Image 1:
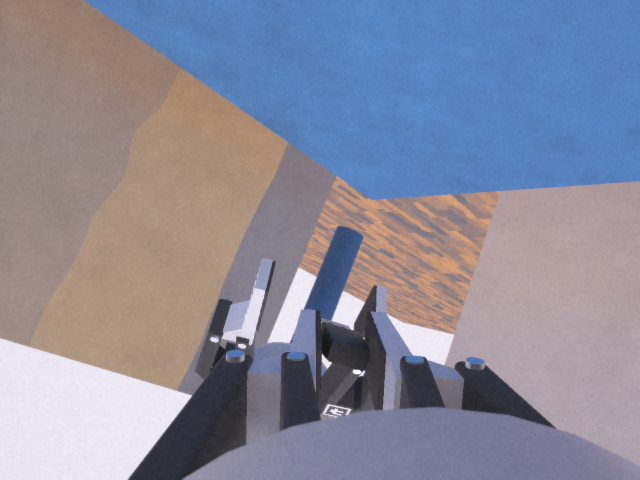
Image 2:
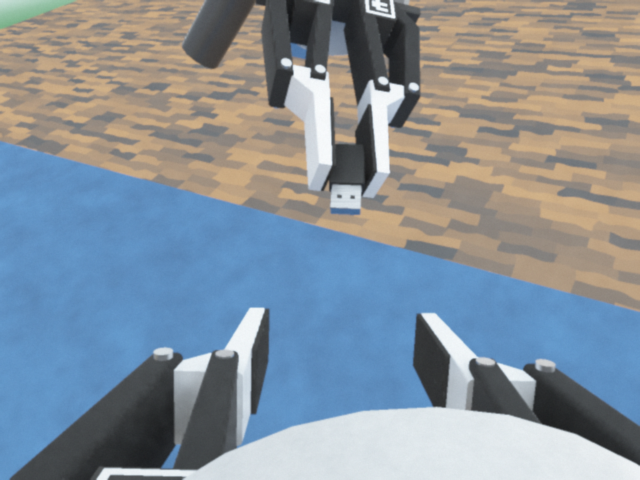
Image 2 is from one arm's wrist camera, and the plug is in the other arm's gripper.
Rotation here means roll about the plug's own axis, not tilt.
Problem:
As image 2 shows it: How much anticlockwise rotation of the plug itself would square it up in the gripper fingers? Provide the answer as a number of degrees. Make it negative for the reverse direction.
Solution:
-16

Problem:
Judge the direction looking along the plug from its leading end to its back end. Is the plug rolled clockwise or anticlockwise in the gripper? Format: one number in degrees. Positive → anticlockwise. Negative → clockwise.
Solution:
16

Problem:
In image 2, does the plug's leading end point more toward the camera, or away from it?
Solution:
Toward
